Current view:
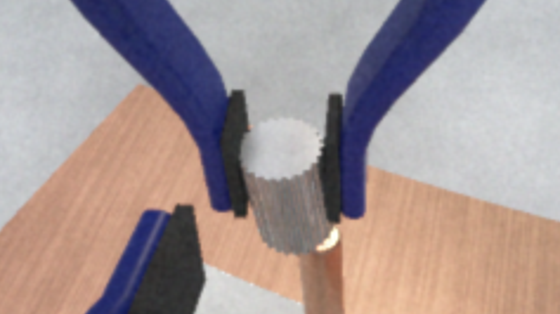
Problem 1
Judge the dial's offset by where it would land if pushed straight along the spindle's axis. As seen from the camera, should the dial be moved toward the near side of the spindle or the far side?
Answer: near
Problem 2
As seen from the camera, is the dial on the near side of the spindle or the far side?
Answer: far
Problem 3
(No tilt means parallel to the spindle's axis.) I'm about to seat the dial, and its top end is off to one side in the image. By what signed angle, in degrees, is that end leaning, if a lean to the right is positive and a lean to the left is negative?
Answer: -5°
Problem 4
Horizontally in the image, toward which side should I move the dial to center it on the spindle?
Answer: The right.
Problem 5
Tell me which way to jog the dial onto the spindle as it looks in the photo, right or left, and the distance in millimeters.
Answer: Right, 3.9 millimeters
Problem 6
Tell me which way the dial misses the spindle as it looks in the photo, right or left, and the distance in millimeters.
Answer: Left, 3.9 millimeters
